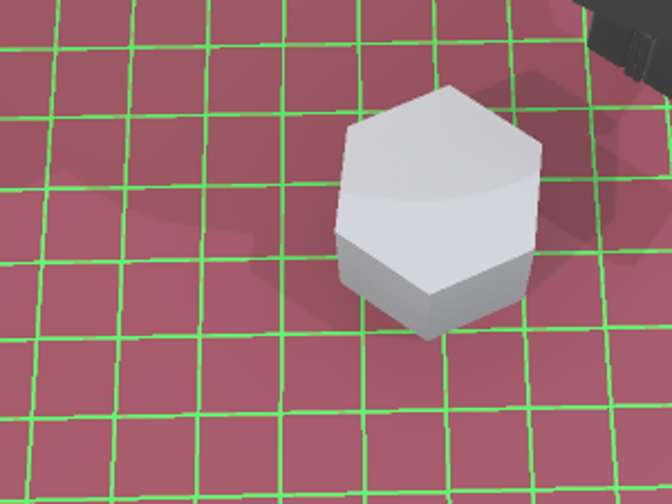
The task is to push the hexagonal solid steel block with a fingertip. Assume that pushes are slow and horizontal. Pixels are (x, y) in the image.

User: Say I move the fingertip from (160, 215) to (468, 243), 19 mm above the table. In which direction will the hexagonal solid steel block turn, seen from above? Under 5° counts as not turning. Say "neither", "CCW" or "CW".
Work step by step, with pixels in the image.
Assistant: In the image, it goes mostly right.
The center of mass is at (438, 215). Projected to the push's height, it's at (438, 202).
The push's line passes below the center of mass.
Pushing right, below the center of mass, turns it counterclockwise.
Answer: CCW
